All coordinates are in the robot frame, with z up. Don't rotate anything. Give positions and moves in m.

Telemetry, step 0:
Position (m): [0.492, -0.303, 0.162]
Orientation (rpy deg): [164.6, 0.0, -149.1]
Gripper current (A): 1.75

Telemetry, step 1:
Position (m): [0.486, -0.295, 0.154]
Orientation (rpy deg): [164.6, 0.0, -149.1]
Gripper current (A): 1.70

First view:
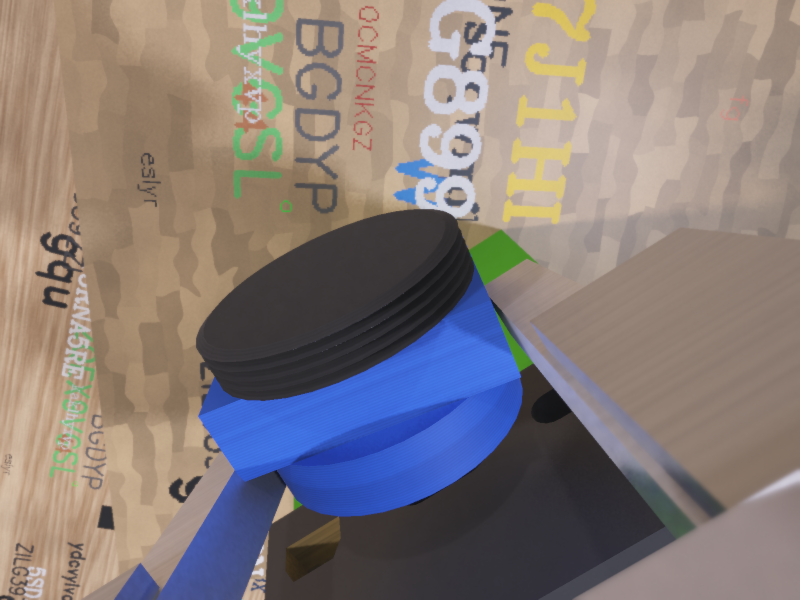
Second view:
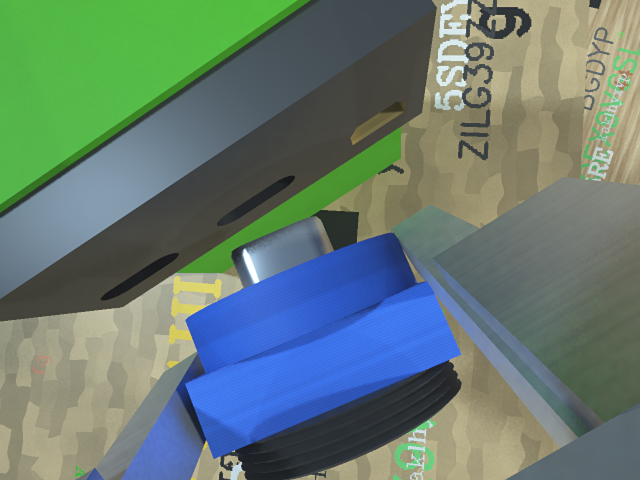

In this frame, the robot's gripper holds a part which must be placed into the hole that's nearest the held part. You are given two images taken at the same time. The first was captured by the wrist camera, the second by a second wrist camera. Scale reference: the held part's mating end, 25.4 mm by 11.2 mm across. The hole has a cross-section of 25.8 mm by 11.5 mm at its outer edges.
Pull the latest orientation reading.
[164.6, 0.0, -149.1]
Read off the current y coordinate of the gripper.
-0.295
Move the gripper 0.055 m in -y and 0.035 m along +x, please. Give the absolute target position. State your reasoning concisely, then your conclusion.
Now at [0.486, -0.295, 0.154]
Move by [0.035, -0.055, 0.000]
x: 0.486 + 0.035 = 0.521
y: -0.295 - 0.055 = -0.350
z: 0.154 + 0.000 = 0.154
Final answer: [0.521, -0.350, 0.154]
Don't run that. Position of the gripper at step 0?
[0.492, -0.303, 0.162]
